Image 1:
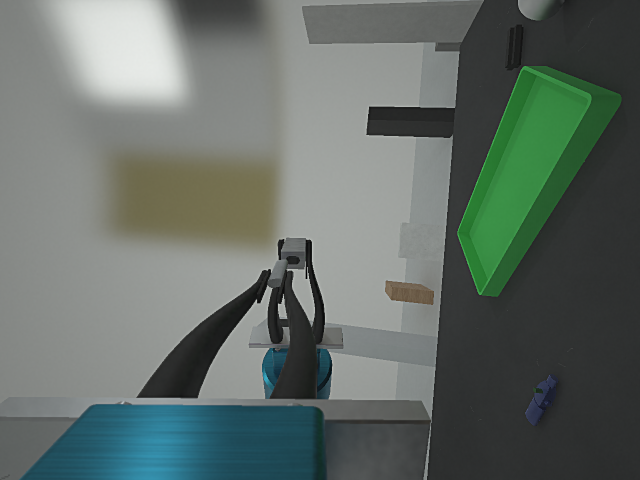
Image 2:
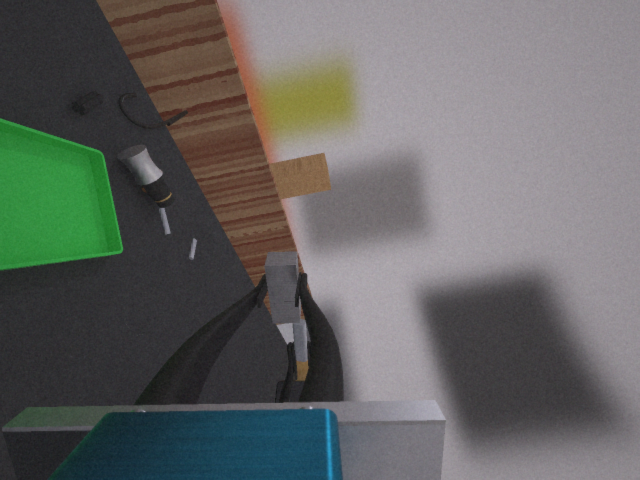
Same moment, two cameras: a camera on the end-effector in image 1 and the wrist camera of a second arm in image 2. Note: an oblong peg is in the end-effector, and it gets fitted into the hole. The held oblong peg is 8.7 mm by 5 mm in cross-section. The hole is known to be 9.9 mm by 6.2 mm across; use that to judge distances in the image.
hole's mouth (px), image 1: x=292, y=260
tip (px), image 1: x=281, y=263
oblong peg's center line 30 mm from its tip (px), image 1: x=276, y=279
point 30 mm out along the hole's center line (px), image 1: x=289, y=275
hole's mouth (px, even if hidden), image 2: x=287, y=315
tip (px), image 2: x=299, y=321
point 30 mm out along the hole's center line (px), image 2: x=290, y=347
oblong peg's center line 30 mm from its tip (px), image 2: x=301, y=353
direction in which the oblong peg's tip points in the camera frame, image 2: [-0.02, -0.87, -0.49]
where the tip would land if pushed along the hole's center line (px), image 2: x=298, y=315
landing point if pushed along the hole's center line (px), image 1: x=282, y=260

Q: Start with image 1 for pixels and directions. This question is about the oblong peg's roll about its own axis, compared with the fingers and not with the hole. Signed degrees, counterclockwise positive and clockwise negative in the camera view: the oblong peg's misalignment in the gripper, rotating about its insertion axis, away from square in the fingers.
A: 10°

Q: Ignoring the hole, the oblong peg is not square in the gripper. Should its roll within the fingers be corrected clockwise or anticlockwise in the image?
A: Clockwise

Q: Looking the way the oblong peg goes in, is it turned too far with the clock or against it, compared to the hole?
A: Against it

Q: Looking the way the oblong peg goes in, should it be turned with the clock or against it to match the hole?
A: With it

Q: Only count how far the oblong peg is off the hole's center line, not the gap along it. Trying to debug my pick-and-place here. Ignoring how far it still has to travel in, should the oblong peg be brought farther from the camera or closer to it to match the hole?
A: Closer

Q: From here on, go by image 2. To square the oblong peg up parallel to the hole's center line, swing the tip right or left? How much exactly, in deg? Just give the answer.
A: 0°

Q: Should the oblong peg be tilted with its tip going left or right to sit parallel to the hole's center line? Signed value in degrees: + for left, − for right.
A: 0

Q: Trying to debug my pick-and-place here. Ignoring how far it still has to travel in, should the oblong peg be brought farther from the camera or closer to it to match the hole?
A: Farther

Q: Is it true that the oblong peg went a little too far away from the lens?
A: No
